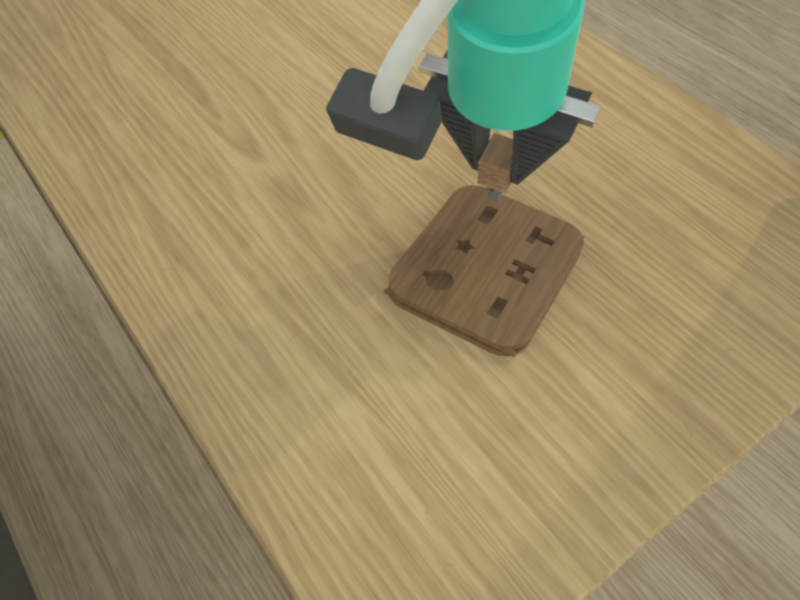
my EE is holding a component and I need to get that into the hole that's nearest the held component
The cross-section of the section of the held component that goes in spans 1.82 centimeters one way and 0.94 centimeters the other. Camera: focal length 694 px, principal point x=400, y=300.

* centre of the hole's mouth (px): x=487, y=214
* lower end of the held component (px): x=497, y=190
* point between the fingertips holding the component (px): x=499, y=168
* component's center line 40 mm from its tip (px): x=500, y=157
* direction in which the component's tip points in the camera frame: [0.07, 0.42, 0.91]
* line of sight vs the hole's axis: 47°
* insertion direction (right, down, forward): [-0.05, 0.62, 0.78]
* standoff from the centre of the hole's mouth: 25.6 mm
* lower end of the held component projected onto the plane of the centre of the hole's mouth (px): x=491, y=216
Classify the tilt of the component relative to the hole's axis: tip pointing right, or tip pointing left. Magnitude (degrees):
right, 4°
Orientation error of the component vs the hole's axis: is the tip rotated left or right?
right
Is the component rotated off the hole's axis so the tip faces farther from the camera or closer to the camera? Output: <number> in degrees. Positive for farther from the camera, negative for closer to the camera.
15
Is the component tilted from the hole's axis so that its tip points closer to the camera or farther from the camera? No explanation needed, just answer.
farther
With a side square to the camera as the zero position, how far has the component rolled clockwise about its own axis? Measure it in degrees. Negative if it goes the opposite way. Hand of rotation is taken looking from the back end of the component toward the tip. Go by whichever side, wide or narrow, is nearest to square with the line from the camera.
18
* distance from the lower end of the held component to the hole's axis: 3.2 mm
